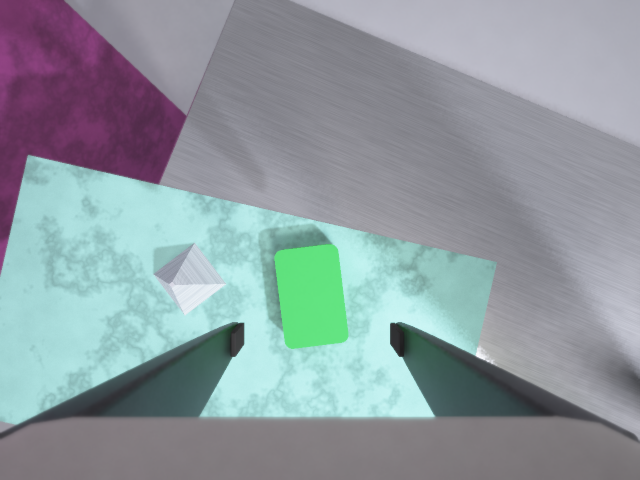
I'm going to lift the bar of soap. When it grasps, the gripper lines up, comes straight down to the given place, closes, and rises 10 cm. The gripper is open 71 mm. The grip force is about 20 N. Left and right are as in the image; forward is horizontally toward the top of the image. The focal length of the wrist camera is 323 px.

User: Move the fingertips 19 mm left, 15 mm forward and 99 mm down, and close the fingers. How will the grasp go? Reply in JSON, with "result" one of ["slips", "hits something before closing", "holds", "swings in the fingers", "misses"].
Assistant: {"result": "hits something before closing"}

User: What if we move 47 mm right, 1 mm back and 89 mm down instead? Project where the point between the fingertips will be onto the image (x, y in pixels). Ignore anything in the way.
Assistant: (378, 301)

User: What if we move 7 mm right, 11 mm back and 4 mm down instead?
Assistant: (331, 352)

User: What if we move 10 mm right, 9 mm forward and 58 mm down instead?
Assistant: (333, 293)

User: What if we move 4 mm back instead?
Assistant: (317, 341)

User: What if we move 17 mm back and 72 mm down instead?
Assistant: (317, 327)

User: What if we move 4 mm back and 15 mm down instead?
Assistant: (317, 332)

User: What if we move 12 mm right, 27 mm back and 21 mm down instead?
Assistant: (339, 369)

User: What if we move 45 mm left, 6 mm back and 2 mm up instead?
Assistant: (225, 346)
